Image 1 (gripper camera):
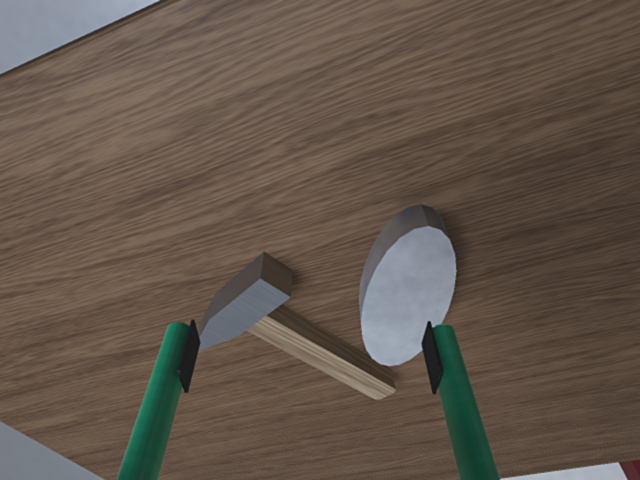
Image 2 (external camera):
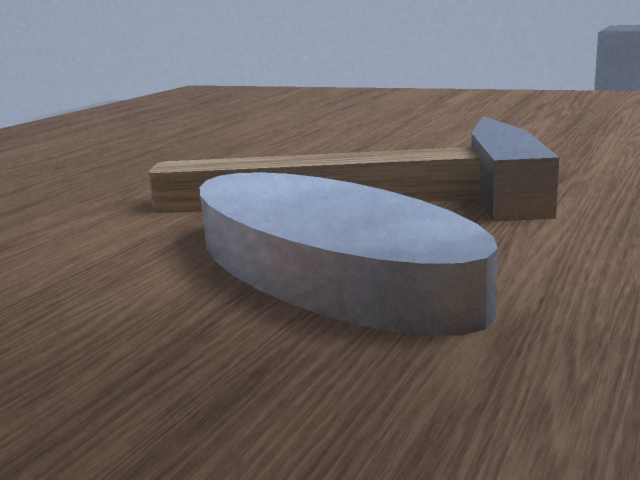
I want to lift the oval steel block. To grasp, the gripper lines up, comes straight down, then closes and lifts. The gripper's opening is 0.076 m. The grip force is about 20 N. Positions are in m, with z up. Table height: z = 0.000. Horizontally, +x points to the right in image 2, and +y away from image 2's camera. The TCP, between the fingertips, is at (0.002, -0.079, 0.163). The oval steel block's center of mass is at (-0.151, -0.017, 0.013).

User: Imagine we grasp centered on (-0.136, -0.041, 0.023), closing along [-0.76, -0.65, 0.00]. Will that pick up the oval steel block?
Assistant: No
